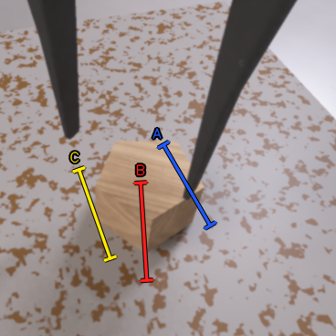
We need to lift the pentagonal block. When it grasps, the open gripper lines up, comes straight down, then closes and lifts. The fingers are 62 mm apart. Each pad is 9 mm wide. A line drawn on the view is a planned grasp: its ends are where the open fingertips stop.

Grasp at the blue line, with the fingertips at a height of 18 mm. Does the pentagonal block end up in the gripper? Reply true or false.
true
